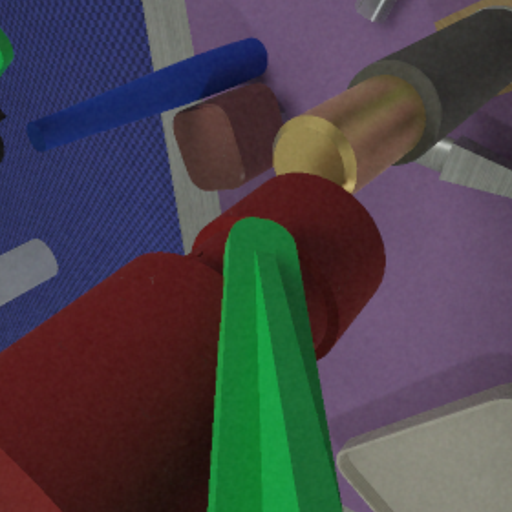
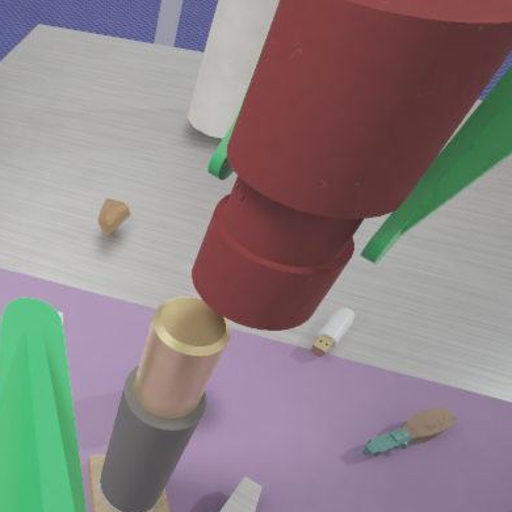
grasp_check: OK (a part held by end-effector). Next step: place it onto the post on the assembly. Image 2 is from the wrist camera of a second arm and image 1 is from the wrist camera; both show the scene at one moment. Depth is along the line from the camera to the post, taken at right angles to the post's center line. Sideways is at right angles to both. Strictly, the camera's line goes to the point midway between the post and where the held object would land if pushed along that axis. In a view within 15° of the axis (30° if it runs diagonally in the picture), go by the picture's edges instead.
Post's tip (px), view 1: (307, 167)
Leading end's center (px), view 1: (311, 245)
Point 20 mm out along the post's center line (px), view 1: (257, 200)
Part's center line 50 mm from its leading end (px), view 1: (164, 386)
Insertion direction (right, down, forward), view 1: [0.63, -0.48, 0.61]
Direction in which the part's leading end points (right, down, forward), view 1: [0.59, -0.52, 0.62]
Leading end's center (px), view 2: (252, 285)
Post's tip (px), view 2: (193, 320)
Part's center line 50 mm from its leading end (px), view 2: (334, 125)
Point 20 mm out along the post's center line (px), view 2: (210, 275)
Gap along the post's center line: 12.8 mm
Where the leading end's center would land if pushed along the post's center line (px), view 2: (238, 313)
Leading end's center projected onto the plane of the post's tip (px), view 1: (339, 221)
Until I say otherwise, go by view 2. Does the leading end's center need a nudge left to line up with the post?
Yes
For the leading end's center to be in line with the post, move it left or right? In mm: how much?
Left, 11.4 mm
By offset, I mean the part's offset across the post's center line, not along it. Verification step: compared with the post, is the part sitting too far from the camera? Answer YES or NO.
YES
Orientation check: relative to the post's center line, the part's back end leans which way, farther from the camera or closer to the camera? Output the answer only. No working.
Farther
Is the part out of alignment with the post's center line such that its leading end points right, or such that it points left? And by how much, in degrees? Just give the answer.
Left, 1 degree
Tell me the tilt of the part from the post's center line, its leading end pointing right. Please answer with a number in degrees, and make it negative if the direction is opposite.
-1
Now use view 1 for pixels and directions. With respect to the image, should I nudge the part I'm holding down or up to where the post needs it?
up
